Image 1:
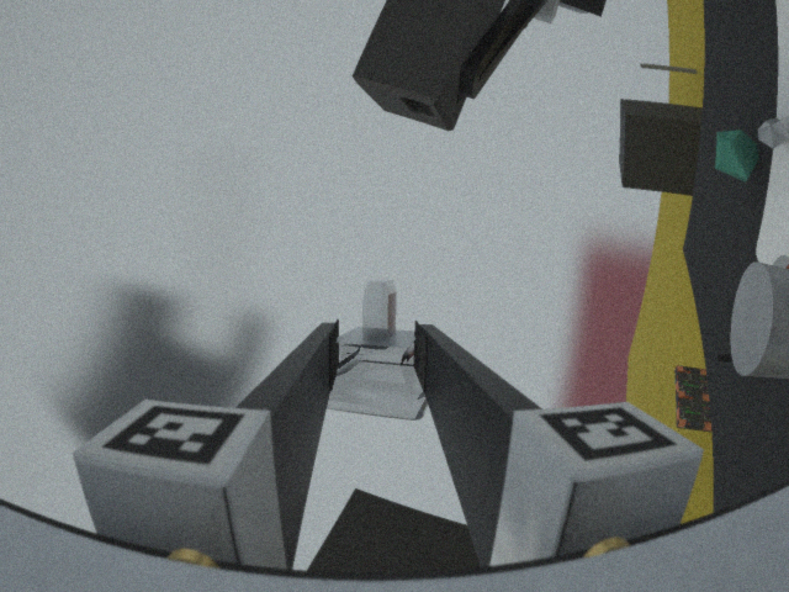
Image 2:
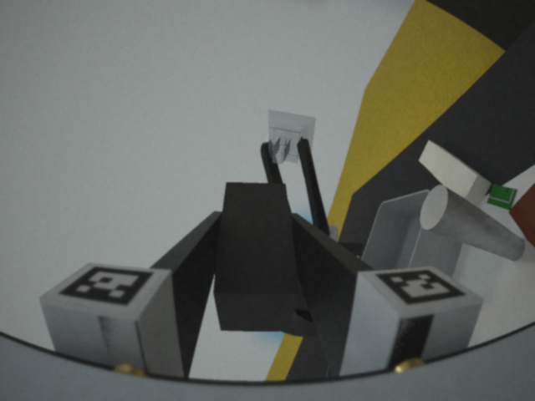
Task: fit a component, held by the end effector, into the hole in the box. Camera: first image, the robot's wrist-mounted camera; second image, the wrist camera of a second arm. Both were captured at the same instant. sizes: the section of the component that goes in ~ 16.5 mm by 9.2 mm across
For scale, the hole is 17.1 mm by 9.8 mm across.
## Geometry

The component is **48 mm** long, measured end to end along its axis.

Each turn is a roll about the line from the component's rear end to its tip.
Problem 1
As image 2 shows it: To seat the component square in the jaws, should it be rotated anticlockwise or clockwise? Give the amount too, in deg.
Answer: anticlockwise, 17°
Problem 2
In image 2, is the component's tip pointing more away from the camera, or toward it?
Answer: toward
